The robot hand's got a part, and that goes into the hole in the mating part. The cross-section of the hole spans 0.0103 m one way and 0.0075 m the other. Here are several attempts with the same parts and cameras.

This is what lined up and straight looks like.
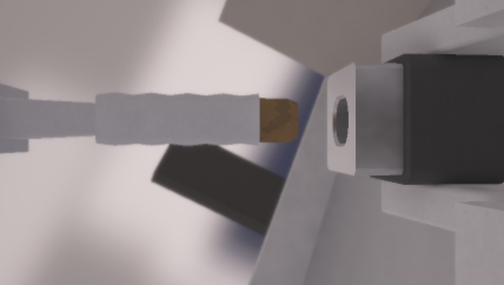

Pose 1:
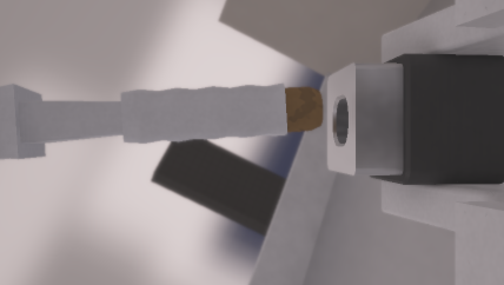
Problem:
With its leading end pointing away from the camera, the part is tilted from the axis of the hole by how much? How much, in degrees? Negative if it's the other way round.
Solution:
4.0

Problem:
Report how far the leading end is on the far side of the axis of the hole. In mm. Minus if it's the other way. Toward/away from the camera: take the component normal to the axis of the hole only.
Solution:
0

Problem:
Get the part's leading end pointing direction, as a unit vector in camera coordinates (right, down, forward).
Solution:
[0.98, -0.06, 0.18]

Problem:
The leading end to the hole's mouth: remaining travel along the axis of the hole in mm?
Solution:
4 mm

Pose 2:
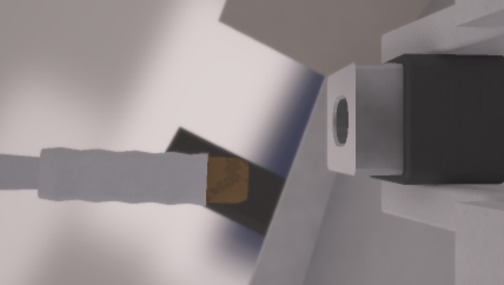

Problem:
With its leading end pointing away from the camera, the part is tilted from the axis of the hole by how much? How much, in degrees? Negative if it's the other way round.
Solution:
-0.4

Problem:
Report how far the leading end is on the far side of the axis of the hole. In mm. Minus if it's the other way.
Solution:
0

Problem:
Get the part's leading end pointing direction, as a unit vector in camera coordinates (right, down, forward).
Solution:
[0.99, 0.05, 0.10]

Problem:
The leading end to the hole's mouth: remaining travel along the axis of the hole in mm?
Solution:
16 mm
